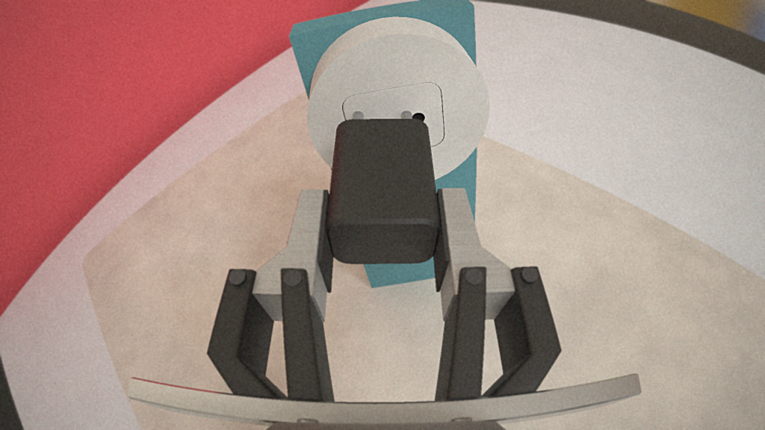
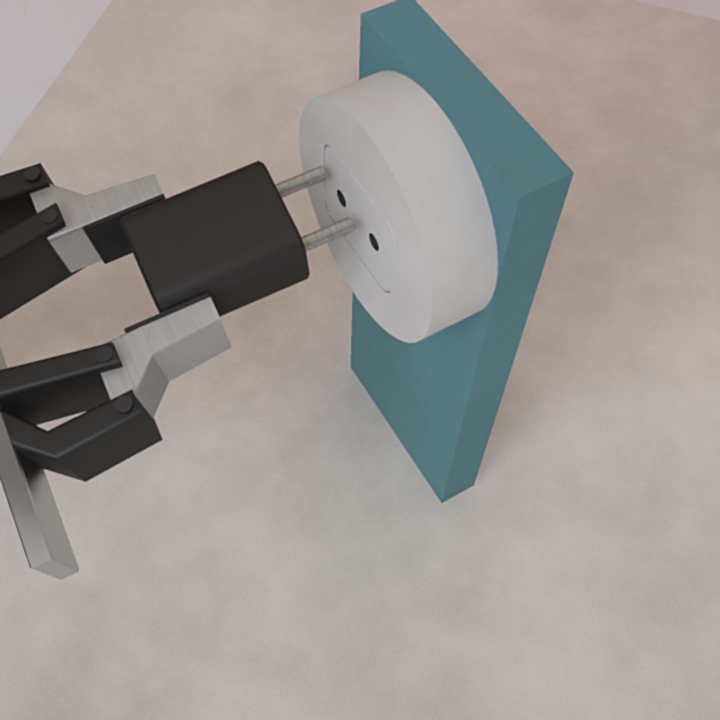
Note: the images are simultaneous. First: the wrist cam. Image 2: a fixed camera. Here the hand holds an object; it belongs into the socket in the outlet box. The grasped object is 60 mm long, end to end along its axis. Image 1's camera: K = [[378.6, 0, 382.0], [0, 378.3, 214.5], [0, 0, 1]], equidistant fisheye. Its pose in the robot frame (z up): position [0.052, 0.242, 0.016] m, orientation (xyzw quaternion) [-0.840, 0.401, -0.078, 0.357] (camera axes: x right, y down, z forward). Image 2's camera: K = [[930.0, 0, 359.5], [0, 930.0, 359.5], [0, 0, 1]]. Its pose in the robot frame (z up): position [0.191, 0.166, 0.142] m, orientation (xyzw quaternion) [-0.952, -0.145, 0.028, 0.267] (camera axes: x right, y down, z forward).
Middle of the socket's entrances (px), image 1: (395, 122)
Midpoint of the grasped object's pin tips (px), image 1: (382, 114)
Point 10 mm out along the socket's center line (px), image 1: (398, 135)
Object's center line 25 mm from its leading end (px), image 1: (382, 159)
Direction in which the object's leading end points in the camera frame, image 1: [-0.01, -0.82, 0.58]
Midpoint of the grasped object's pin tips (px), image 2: (339, 197)
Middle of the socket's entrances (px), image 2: (357, 219)
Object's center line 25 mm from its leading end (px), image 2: (259, 230)
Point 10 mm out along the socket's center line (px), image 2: (327, 232)
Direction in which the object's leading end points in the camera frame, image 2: [0.90, -0.41, 0.13]
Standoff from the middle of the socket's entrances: 4 mm
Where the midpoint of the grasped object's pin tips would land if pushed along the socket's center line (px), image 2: (349, 192)
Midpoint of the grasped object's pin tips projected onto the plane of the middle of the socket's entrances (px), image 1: (381, 109)
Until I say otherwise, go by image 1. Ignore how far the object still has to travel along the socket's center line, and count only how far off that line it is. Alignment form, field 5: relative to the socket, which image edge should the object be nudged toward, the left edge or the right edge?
Right edge
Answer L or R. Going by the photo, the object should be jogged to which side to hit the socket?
R
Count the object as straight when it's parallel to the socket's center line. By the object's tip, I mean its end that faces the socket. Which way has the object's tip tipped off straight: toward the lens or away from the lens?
Toward the lens, by 7°.
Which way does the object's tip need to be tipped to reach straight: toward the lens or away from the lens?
Away from the lens, by 7°.
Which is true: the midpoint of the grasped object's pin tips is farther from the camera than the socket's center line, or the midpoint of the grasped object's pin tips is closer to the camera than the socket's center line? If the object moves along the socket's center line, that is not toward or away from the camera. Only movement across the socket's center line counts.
Closer
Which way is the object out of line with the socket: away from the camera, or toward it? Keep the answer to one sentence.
It is out of line toward the camera.
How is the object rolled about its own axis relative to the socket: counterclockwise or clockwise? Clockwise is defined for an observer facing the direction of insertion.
Clockwise
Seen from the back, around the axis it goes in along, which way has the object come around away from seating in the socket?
Clockwise
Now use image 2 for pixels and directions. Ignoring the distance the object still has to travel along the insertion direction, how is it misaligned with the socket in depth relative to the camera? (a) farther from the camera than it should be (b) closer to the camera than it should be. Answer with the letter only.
b
